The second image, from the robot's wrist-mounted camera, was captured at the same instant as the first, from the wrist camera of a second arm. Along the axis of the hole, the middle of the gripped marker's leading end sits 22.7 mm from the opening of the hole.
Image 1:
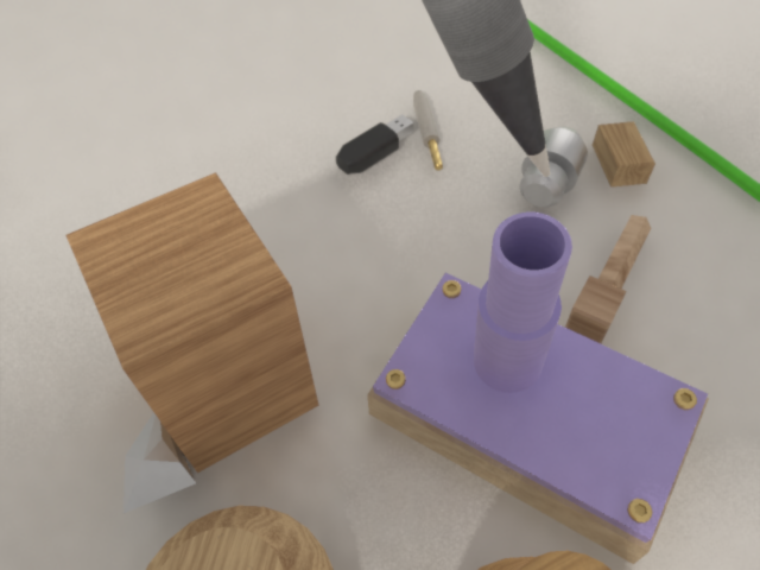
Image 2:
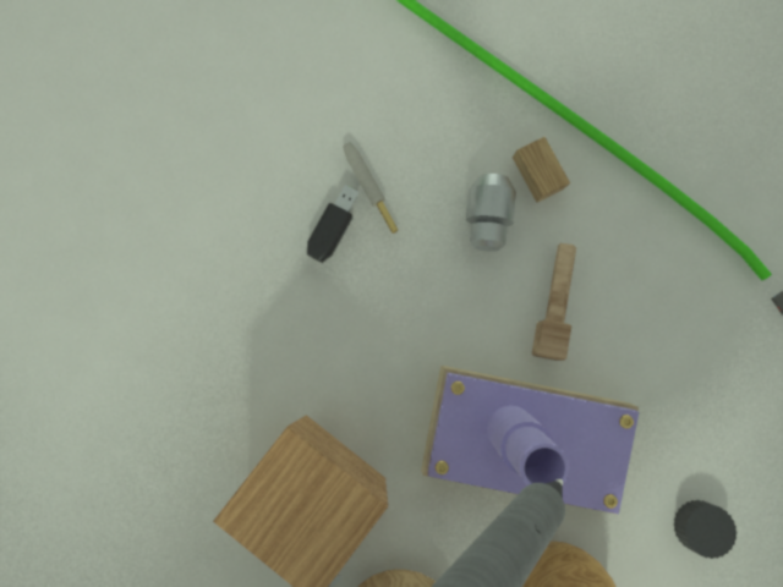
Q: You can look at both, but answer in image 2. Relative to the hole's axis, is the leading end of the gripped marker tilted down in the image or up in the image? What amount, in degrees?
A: down, 1°
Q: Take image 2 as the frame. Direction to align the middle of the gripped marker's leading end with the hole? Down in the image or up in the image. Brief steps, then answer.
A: Leading end at (560, 481), hole at (544, 467)
Gap along the axis ≈ 22.7 mm
Pushed straight in, it lands at (544, 463)
Its miss has a component of 4.3 px up in the image
Scale that way ≈ 2.75 px/mm
Offset = 4.3 / 2.75 = 1.6 mm
Final answer: down
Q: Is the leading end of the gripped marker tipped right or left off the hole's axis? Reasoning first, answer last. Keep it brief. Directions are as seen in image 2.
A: Leading end at (560, 481)
50 mm back along its center line: (524, 528)
If it were straight, that would be at (611, 537)
The difference has a component of 82.0 px left
At about 3.89 px/mm, that's 82.0 / 3.89 = 21.1 mm
Its rear end leans asin(21.1 / 50) = 25° that way, so its leading end points right
Final answer: right
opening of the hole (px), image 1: (532, 242)
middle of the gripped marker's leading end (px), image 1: (546, 174)
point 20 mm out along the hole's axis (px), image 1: (543, 188)
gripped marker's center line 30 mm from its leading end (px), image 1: (494, 54)
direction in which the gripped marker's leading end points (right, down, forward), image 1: [0.47, 0.57, 0.67]
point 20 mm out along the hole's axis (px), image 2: (558, 483)
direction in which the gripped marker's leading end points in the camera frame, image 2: [0.42, 0.01, 0.91]
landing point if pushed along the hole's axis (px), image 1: (533, 237)
